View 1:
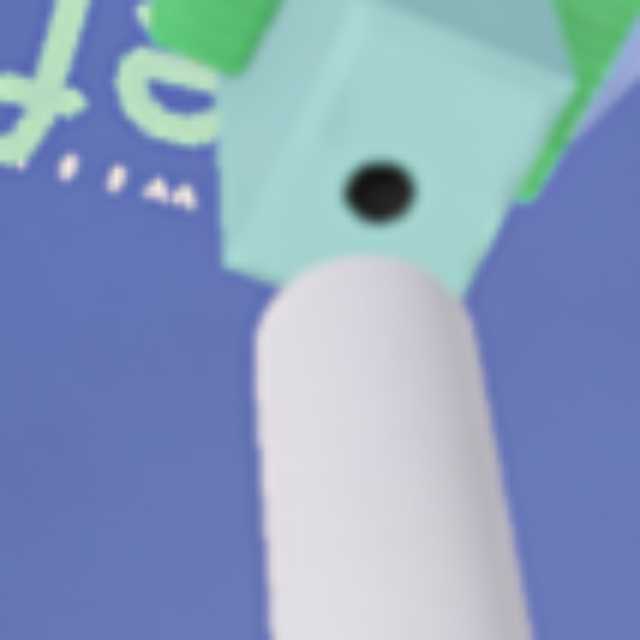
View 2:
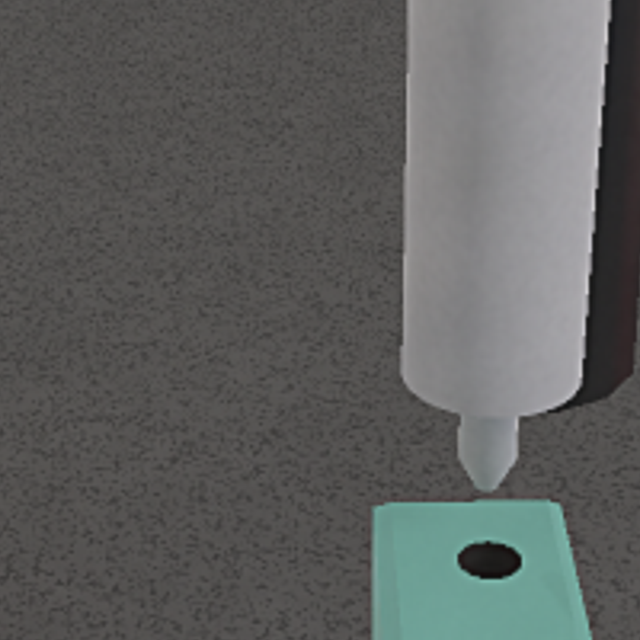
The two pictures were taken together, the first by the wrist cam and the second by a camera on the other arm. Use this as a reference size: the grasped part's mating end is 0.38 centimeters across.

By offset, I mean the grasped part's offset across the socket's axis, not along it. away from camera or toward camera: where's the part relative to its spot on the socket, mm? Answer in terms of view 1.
away from camera, 3.2 mm
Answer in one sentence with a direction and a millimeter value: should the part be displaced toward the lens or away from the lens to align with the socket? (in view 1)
It should be displaced 3.2 mm toward the lens.
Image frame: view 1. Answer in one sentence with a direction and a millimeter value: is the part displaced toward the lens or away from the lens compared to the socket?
It is displaced 3.2 mm away from the lens.
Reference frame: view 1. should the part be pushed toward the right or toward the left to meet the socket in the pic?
toward the right
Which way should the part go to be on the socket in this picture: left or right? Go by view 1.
right
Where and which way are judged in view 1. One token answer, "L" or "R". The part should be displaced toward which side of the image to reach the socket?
R
